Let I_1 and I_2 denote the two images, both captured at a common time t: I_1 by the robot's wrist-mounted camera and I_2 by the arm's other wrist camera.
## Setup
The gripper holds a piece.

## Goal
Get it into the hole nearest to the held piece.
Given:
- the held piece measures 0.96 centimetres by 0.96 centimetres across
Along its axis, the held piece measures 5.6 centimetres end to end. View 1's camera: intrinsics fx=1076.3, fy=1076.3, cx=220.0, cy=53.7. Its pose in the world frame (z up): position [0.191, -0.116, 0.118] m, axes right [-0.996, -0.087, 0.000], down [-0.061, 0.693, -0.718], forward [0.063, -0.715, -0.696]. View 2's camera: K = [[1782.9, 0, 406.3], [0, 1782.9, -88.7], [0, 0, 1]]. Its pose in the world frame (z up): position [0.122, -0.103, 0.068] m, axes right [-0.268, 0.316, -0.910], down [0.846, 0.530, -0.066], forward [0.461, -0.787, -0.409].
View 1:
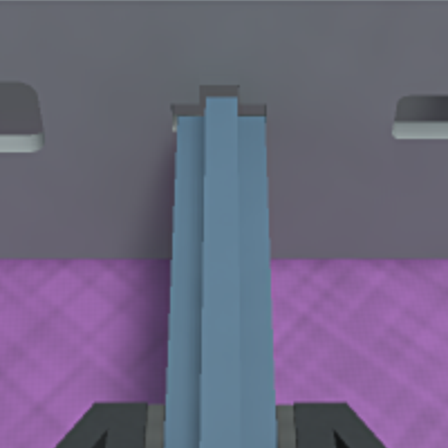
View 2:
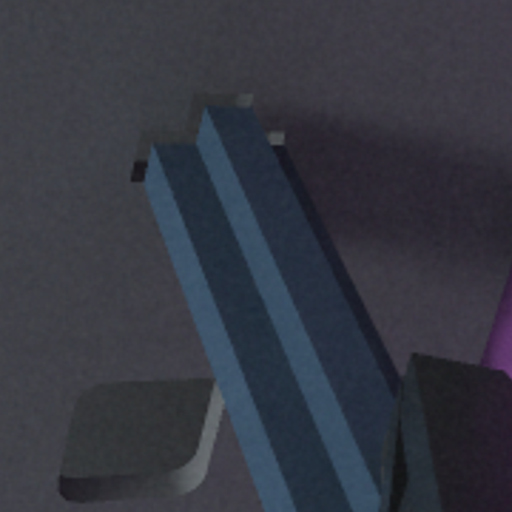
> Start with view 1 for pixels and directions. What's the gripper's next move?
It's lined up and straight, so guide it straight in.
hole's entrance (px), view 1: [219, 117]
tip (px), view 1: [221, 126]
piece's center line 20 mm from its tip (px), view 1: [221, 278]
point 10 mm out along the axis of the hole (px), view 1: [219, 187]
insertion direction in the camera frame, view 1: [0.00, -0.70, 0.72]
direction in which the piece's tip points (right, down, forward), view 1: [0.00, -0.70, 0.72]
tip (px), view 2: [214, 164]
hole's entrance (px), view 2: [208, 157]
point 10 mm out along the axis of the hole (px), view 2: [246, 243]
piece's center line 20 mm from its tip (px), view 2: [296, 353]
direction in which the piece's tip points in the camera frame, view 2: [-0.34, -0.46, 0.82]
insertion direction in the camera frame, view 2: [-0.34, -0.45, 0.82]
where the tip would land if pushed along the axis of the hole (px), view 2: [210, 154]
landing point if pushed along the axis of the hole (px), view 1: [221, 118]
